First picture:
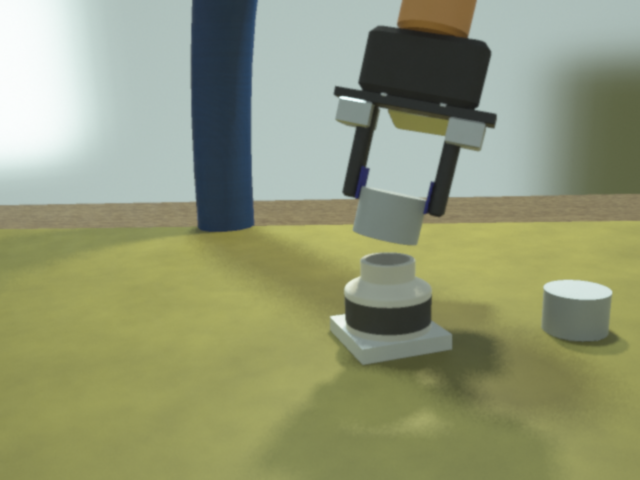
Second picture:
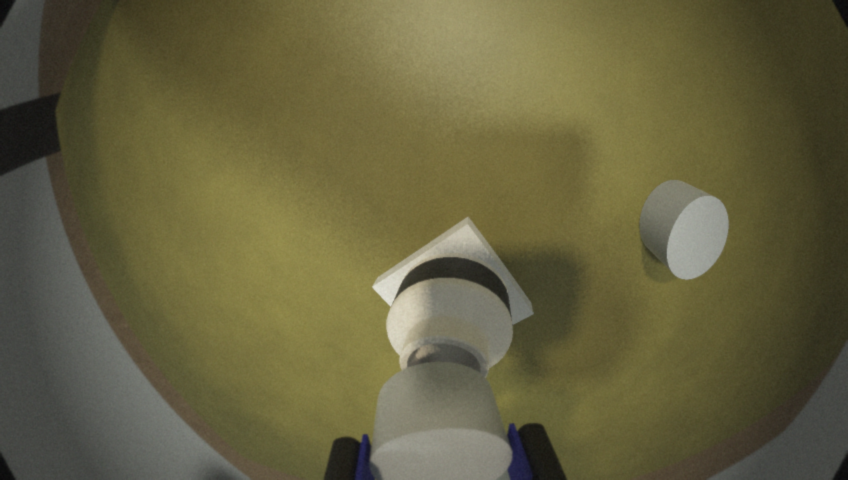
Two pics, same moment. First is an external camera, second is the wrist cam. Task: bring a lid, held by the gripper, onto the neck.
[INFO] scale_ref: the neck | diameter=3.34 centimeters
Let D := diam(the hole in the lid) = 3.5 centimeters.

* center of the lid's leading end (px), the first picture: (384, 237)
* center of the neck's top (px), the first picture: (387, 258)
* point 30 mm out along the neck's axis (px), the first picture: (387, 210)
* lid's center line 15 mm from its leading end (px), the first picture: (390, 213)
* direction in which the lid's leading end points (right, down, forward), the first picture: [-0.21, 0.97, 0.16]
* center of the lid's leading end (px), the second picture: (435, 404)
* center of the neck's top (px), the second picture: (443, 369)
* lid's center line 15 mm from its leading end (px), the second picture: (438, 437)
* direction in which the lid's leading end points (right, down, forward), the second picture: [-0.03, -0.25, 0.97]
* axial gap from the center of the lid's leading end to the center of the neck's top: 14.0 mm
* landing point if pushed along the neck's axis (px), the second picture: (440, 374)
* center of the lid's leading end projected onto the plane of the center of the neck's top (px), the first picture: (384, 260)
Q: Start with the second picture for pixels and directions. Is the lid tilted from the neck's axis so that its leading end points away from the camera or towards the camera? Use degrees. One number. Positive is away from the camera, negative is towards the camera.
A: 10.6
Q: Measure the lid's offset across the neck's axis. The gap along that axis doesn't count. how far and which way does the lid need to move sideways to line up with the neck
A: 0.6 mm right
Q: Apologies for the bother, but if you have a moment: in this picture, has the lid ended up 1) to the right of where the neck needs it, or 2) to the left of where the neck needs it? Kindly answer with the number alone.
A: 2
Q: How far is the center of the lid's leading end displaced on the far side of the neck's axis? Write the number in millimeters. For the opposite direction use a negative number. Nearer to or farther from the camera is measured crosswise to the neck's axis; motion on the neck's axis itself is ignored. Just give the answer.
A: 3.3
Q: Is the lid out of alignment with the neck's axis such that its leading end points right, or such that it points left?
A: left
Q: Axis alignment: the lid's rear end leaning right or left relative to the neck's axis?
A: right
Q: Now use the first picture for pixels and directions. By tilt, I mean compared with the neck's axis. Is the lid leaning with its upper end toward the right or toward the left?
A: Its upper end is leaning toward the right.
